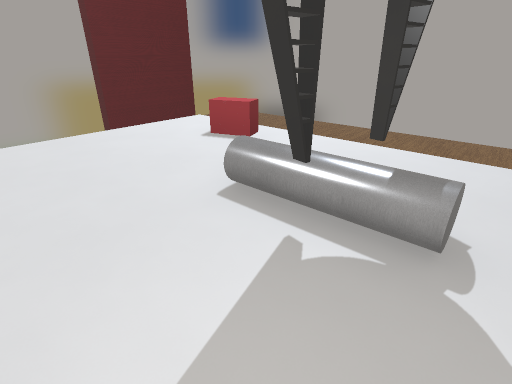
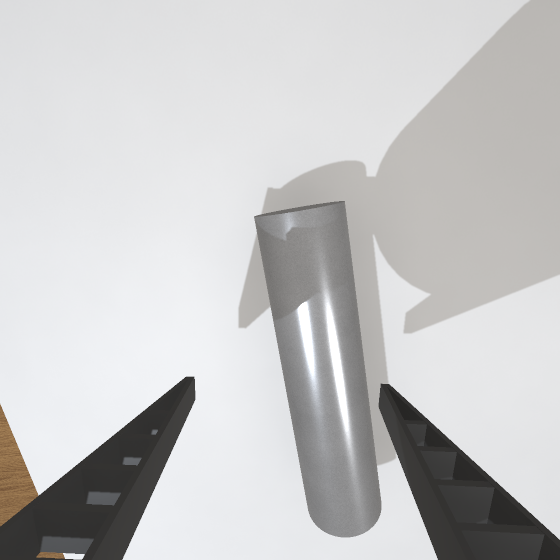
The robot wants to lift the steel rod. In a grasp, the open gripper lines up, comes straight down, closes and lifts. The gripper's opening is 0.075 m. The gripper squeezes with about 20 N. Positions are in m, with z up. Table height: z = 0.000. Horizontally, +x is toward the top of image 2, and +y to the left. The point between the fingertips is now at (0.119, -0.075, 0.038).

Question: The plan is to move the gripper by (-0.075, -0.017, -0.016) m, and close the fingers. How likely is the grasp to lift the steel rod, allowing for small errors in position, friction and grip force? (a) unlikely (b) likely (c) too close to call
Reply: a
